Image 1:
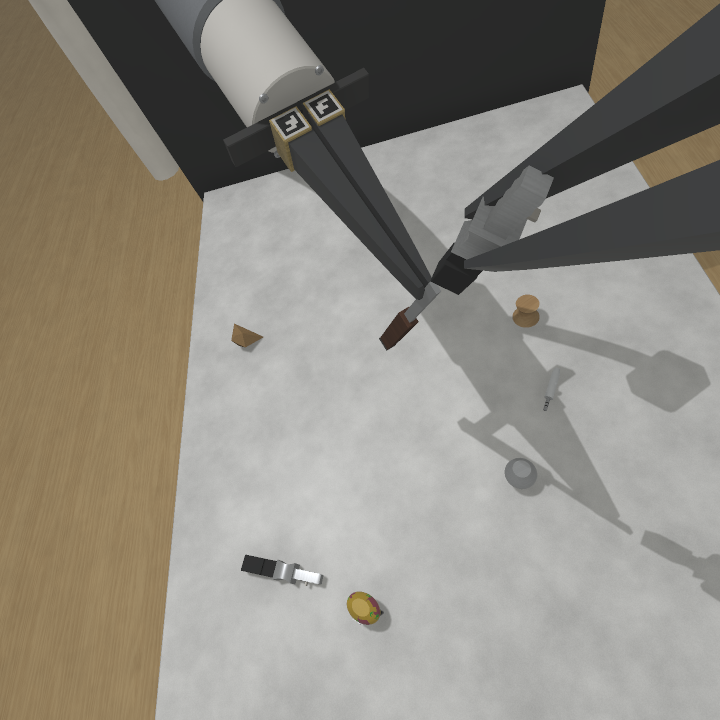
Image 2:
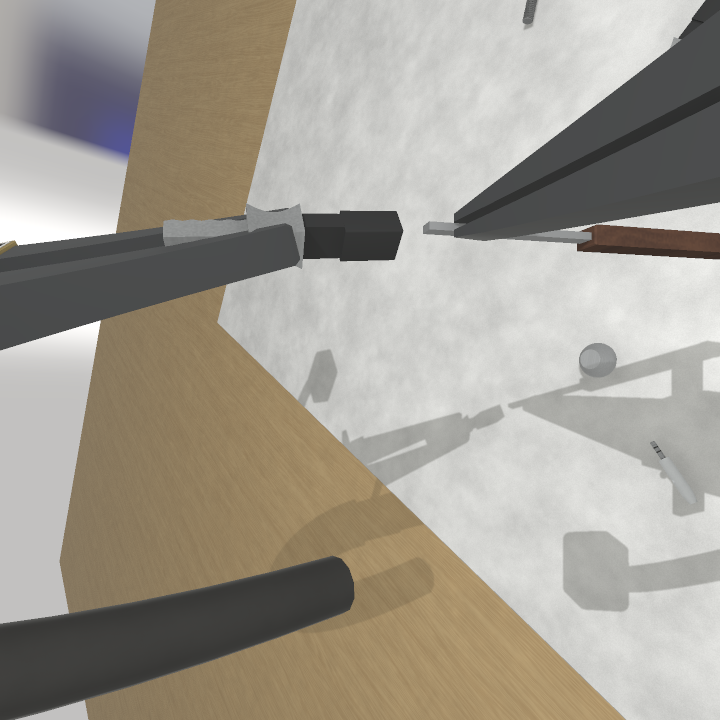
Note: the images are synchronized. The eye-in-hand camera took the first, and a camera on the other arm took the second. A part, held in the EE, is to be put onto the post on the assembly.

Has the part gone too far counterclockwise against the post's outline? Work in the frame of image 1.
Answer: Yes
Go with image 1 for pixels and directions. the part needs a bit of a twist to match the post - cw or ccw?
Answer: cw
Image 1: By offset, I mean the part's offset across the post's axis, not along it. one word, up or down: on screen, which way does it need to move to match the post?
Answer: down
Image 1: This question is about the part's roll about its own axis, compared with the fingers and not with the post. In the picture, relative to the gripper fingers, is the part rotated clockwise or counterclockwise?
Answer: It's rotated clockwise.
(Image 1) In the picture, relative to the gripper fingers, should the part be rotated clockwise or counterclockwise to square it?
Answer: It should be rotated counterclockwise.
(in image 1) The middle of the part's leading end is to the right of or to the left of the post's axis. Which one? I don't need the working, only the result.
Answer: Right
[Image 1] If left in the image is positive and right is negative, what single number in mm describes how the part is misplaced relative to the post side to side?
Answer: -3.5 mm
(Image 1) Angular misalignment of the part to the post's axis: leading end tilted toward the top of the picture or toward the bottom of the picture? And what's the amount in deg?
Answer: Down, 3°
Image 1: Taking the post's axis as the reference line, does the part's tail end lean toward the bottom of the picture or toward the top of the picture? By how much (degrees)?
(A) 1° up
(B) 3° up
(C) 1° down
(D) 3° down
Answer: B
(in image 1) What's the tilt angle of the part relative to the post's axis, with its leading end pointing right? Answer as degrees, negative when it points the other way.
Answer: -3
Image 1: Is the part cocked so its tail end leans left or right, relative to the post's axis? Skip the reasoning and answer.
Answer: Right
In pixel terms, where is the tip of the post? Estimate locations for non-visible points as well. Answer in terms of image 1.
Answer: (435, 286)
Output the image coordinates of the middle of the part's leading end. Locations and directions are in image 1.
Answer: (448, 278)
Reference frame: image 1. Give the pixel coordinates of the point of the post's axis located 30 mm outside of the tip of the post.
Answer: (452, 266)
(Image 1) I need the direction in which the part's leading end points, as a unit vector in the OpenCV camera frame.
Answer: [-0.13, 0.18, 0.98]
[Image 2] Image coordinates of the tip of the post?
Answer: (426, 227)
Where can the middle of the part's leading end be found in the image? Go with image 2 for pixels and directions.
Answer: (395, 235)
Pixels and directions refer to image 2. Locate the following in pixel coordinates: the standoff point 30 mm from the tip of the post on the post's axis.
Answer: (346, 222)
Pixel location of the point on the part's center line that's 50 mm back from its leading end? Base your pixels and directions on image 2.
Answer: (256, 237)
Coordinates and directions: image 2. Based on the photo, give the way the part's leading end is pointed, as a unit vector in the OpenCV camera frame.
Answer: [0.97, -0.07, 0.24]
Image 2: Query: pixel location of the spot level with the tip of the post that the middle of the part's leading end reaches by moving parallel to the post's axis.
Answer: (425, 237)
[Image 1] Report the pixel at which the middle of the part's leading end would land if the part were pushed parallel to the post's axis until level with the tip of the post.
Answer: (442, 285)
